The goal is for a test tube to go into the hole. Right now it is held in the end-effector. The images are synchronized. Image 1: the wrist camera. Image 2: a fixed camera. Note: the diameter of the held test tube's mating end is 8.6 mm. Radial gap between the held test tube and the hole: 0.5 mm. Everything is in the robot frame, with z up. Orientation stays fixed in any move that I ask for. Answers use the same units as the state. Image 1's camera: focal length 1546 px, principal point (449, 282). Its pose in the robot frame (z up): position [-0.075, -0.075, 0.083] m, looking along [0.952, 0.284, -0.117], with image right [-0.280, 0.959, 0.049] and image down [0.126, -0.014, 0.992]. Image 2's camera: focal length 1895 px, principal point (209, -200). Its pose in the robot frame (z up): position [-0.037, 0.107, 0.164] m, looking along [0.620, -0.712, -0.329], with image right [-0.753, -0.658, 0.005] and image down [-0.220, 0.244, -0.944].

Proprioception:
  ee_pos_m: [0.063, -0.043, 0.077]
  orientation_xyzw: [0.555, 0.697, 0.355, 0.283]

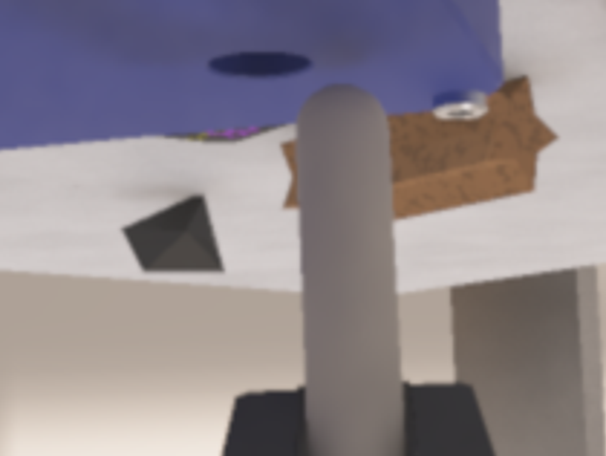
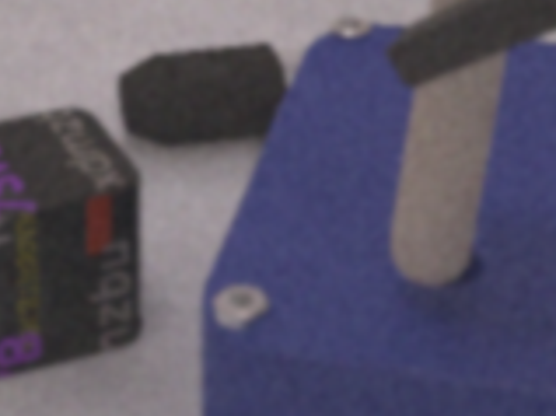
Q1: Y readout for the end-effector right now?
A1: -0.043 m
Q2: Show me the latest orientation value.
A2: [0.555, 0.697, 0.355, 0.283]
